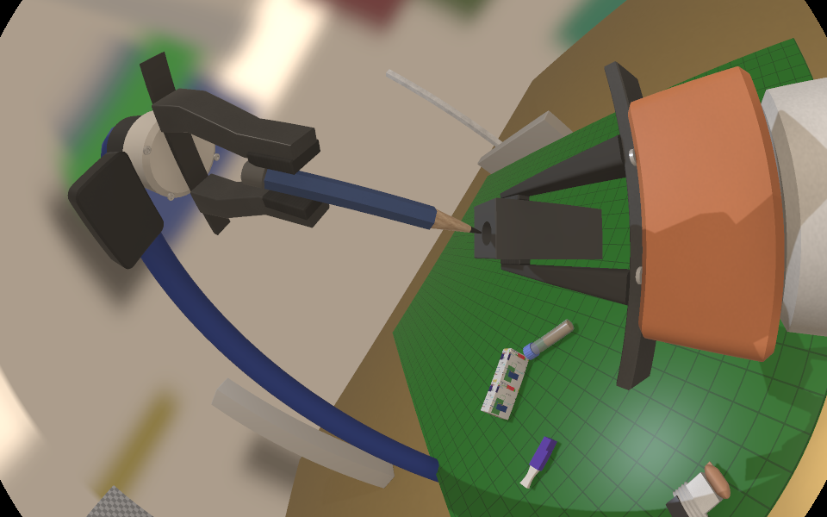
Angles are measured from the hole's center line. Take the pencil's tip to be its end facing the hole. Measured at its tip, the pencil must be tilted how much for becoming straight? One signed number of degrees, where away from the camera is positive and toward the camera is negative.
-6°
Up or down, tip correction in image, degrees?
Up 13°
